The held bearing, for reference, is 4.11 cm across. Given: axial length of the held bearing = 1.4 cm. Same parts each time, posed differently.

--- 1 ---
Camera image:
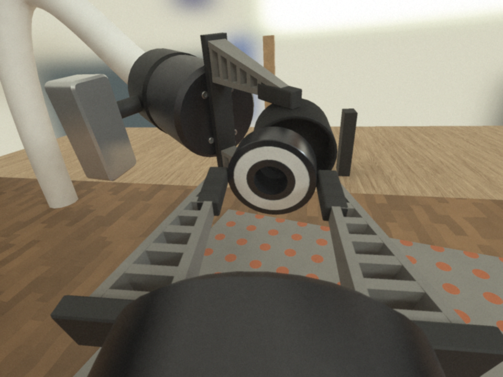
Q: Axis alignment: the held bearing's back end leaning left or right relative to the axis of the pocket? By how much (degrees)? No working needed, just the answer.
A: 6.3° left
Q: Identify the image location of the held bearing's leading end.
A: (274, 165)
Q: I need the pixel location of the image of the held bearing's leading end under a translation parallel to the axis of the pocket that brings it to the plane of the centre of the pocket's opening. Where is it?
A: (274, 154)

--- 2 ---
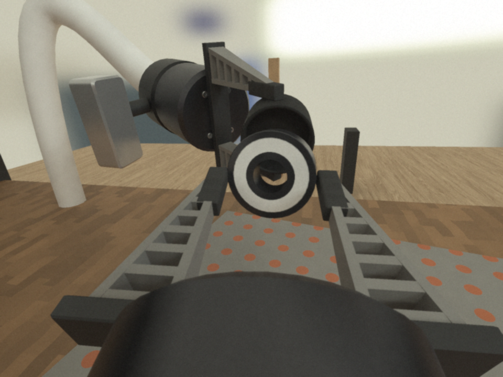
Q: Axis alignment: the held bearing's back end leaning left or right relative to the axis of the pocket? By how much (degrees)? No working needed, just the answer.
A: 8.3° left
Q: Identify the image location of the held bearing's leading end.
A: (274, 170)
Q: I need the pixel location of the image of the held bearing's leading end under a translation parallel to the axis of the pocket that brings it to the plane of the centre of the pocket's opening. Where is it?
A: (276, 142)

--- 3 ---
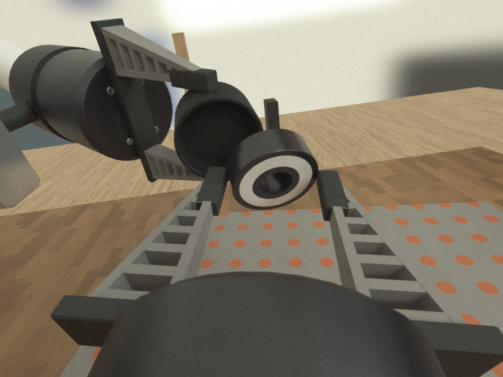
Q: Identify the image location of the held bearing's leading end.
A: (268, 162)
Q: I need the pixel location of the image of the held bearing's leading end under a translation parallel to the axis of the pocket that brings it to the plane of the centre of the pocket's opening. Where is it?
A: (260, 148)

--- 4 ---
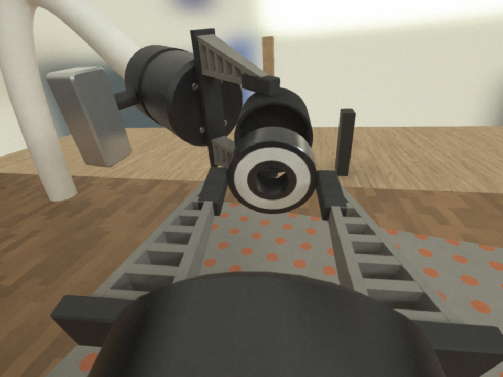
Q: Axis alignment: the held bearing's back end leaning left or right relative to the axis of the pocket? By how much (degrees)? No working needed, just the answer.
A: 0.0°
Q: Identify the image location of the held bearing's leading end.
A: (272, 165)
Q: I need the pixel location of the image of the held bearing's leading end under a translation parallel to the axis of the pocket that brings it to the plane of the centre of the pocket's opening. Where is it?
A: (273, 140)

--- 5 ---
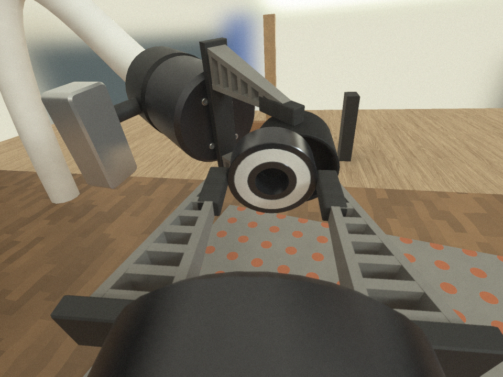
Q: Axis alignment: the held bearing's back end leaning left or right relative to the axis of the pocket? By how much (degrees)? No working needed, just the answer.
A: 2.1° right
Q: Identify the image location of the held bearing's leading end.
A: (271, 164)
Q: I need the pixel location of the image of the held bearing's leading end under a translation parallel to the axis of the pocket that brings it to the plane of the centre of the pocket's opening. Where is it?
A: (271, 159)

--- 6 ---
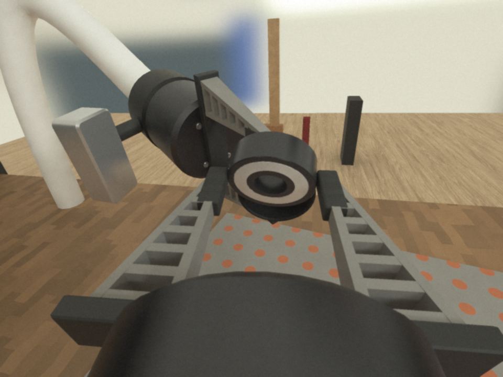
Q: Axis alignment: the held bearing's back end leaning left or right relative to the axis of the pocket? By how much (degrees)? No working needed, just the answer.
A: 5.0° left
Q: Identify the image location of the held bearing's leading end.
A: (274, 161)
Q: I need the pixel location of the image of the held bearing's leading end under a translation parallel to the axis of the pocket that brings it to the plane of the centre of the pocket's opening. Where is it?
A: (274, 152)

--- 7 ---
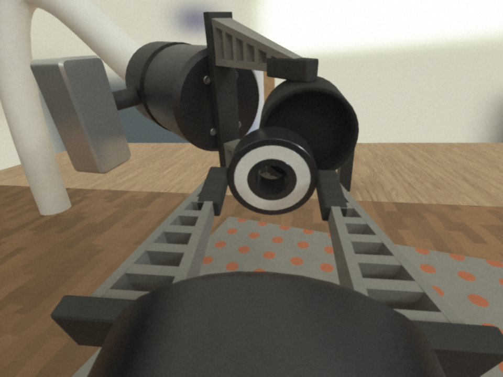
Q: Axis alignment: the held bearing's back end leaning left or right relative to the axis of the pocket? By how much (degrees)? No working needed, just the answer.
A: 0.5° right
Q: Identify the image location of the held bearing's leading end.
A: (272, 165)
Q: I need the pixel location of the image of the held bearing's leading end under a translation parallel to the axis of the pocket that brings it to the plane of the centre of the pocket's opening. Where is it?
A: (272, 165)

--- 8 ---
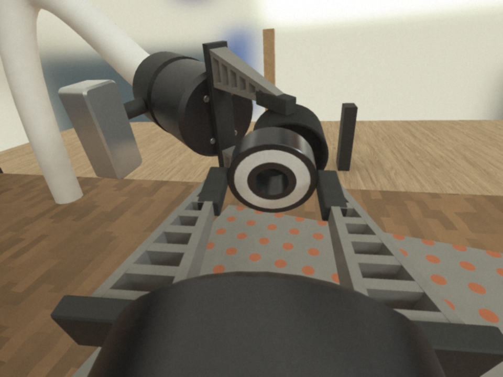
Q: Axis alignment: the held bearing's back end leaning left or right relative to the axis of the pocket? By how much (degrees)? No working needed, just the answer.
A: 0.2° left
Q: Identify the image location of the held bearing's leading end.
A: (272, 164)
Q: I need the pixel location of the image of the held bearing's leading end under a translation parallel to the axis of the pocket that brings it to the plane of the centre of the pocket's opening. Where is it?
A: (273, 143)
